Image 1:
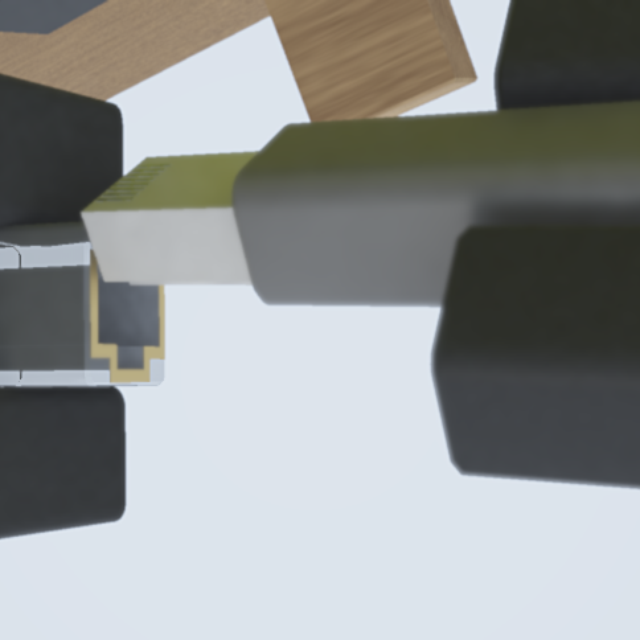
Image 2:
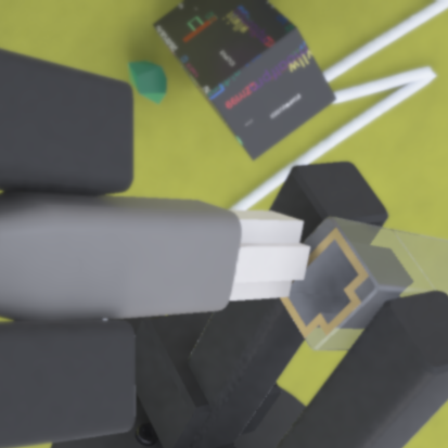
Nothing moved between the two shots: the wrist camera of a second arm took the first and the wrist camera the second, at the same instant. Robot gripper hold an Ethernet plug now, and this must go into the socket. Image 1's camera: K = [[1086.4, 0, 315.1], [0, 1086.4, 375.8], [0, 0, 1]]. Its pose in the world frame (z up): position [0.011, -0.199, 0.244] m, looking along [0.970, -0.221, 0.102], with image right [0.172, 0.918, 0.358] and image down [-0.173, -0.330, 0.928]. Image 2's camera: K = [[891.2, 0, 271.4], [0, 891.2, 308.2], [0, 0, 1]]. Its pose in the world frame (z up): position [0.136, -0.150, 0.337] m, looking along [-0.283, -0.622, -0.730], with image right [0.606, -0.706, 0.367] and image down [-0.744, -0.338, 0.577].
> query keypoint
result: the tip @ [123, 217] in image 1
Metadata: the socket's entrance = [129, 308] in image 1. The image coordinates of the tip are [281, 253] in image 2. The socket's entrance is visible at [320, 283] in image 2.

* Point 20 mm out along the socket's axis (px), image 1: [337, 301]
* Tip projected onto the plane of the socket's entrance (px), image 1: [115, 217]
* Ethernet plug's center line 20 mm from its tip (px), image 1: [328, 211]

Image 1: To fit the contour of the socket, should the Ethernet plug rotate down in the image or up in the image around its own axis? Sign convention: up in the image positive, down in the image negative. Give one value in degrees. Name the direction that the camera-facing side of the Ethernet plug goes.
34

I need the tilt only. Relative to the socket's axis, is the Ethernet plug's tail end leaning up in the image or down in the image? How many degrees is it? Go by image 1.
Down, 2 degrees

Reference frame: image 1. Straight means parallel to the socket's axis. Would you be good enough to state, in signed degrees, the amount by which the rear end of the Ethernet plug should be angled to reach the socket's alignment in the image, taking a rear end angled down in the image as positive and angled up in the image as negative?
-2°
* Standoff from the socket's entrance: 0.8 mm

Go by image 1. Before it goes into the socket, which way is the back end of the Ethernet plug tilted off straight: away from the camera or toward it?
The back end is tilted 6° toward the camera.
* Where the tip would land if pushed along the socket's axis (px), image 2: [284, 254]
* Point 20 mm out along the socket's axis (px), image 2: [227, 273]

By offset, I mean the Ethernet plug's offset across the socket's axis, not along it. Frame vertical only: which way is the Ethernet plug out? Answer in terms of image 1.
Toward the top

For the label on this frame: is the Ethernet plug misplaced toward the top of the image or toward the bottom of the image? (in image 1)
Top

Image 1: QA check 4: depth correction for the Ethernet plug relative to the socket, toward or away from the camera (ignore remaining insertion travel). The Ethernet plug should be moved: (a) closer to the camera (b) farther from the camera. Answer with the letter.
b

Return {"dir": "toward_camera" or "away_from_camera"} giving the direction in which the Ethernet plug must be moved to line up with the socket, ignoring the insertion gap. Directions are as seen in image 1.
{"dir": "away_from_camera"}
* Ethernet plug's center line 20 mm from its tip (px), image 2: [181, 254]

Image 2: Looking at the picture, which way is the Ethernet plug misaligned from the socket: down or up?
Up

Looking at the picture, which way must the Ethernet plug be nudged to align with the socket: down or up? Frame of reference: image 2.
Down
